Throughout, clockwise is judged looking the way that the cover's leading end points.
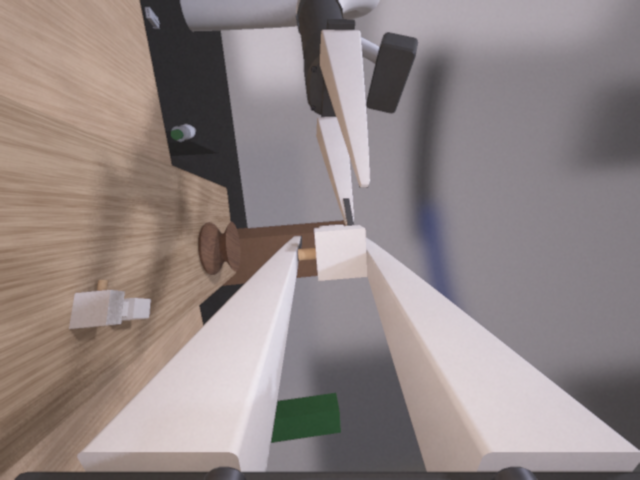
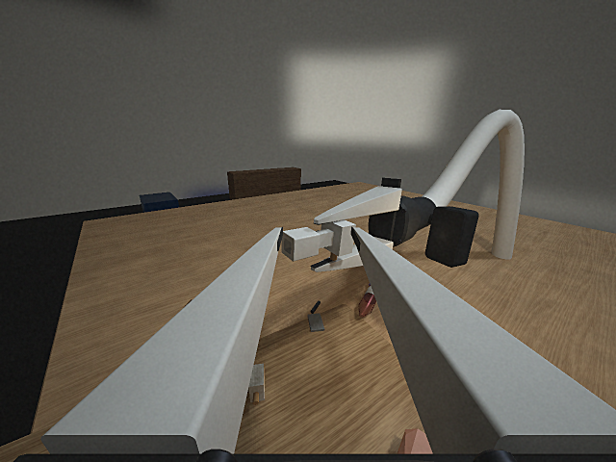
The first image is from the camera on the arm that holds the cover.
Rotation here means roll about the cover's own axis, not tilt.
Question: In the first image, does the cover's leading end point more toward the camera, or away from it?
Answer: away

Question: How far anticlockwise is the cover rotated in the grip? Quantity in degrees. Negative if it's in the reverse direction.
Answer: 4
